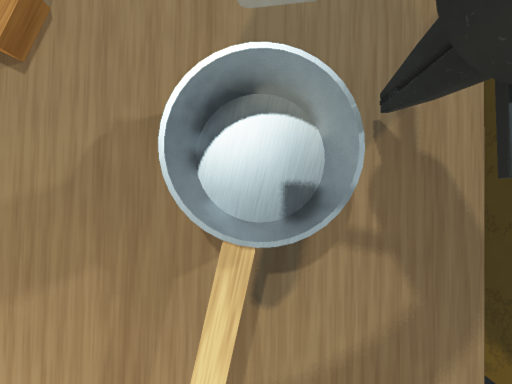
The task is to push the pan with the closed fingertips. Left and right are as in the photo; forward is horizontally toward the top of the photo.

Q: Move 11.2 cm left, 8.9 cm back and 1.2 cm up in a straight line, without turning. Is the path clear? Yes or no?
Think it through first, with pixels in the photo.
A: Path of the gripper's tip: (383, 103) to (236, 220)
Height above the table: 3.0 cm to 4.1 cm
After 3.3 cm, a finger hits the pan at (362, 133).
Answer: No
